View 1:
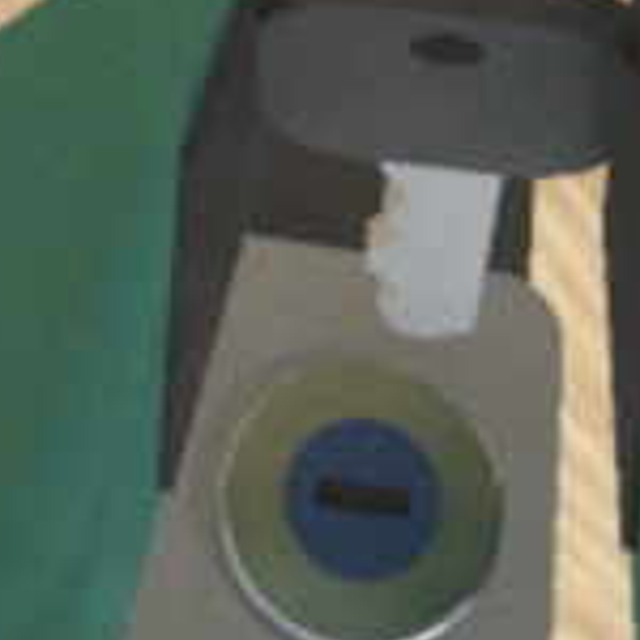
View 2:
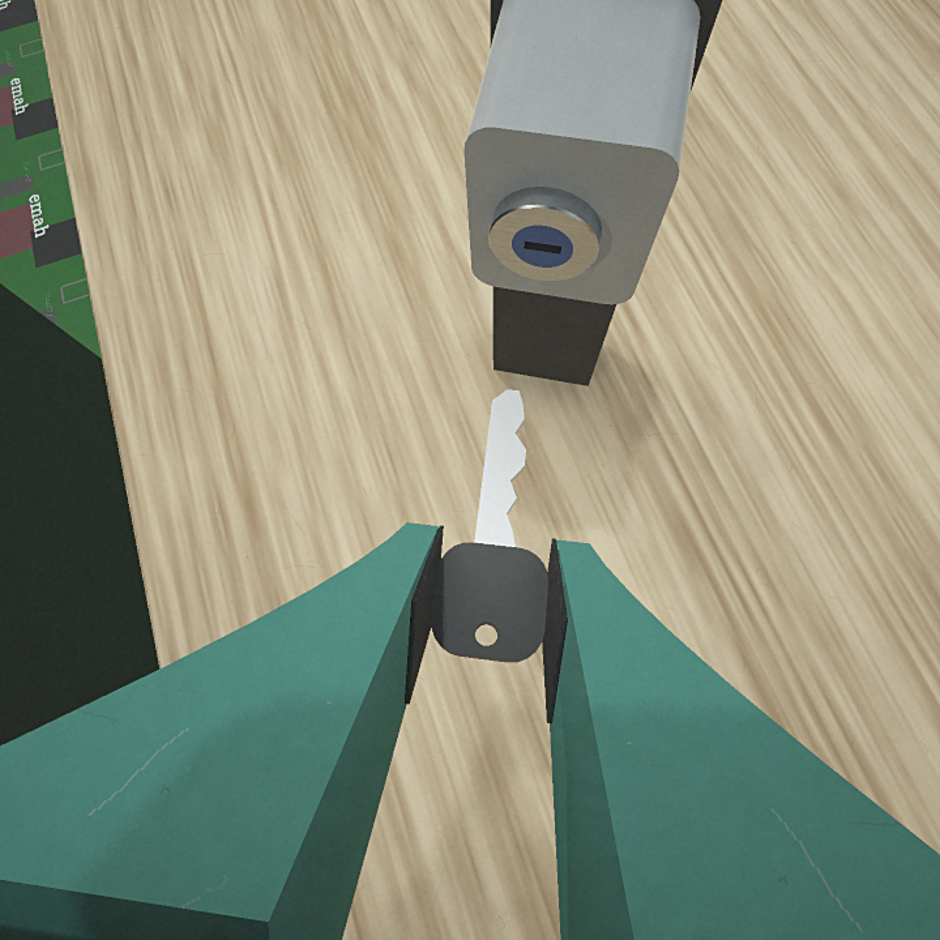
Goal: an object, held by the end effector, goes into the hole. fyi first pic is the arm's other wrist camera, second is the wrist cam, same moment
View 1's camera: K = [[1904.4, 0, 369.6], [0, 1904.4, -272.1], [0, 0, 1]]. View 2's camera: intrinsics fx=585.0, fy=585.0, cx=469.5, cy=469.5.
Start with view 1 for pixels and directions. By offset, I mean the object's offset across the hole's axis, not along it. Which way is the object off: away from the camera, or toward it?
away

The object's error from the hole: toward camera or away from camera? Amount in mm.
Away from camera, 1 mm.

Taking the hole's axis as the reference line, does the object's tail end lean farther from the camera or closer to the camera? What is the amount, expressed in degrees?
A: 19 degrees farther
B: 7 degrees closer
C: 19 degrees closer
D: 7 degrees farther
B

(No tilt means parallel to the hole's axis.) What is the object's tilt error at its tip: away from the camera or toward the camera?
The tip is off by 7° away from the camera.

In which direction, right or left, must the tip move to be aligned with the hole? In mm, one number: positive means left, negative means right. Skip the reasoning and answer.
0

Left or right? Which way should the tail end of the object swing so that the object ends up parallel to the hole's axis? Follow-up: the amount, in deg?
4 degrees right

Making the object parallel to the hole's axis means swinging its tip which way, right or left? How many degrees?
4 degrees left
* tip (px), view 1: x=417, y=321
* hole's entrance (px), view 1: x=363, y=498
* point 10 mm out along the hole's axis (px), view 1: x=376, y=457
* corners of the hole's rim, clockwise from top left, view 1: x=316, y=476, x=412, y=490, x=409, y=520, x=312, y=506
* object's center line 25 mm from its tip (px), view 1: x=430, y=196
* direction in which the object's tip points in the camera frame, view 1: [-0.01, 0.57, 0.82]
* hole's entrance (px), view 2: x=542, y=247
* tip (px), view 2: x=512, y=392
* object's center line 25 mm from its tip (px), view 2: x=500, y=504
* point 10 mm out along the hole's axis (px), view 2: x=534, y=284
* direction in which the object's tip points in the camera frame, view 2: [0.12, -0.91, 0.39]
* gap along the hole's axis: 36 mm
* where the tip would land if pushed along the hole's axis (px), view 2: x=542, y=249
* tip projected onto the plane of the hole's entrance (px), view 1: x=362, y=488

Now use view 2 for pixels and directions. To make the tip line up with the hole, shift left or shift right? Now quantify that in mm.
0 mm
